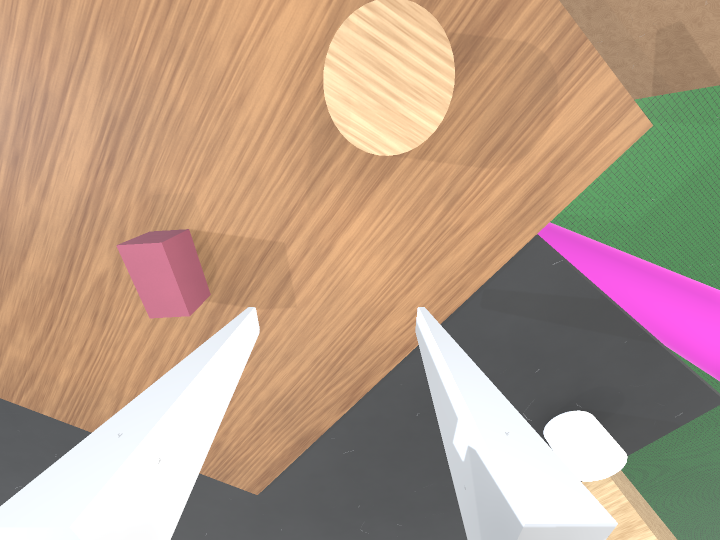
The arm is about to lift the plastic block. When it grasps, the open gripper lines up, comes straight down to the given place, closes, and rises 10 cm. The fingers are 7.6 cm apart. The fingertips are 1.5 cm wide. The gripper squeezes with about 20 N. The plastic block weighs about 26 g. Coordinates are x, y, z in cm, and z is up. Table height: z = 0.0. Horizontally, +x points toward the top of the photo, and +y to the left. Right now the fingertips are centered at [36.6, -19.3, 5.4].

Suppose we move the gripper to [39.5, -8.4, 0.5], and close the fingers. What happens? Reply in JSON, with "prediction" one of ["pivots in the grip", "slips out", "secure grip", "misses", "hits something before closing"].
{"prediction": "secure grip"}

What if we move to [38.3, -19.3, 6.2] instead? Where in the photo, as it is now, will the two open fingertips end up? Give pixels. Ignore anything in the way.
[245, 295] and [423, 295]

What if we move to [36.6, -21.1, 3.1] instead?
[303, 294] and [439, 294]

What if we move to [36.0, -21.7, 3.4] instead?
[314, 306] and [450, 306]
